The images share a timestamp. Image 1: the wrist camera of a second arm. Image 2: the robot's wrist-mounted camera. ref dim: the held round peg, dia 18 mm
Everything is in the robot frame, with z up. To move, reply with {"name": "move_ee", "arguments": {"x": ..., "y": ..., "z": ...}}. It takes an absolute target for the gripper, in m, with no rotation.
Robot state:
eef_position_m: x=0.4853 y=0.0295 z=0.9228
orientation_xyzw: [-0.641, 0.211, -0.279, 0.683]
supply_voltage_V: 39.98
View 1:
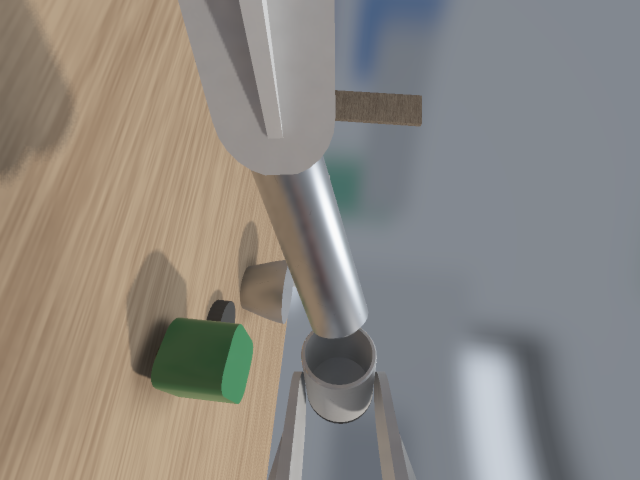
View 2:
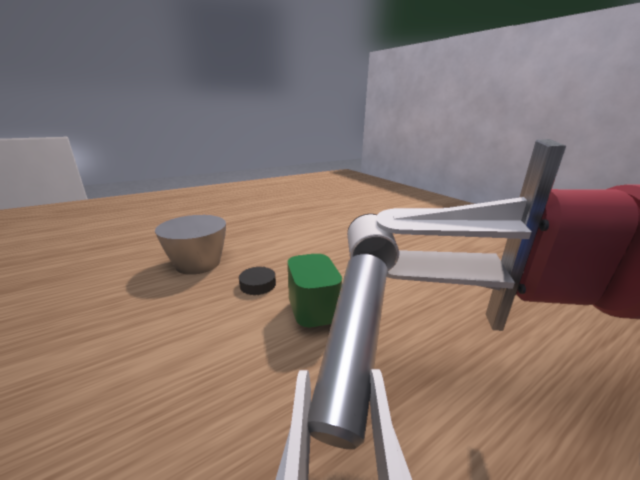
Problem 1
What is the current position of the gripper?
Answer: x=0.4853 y=0.0295 z=0.9228
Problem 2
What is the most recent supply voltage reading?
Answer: 39.98 V
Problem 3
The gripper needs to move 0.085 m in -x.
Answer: {"name": "move_ee", "arguments": {"x": 0.4003, "y": 0.0295, "z": 0.9228}}
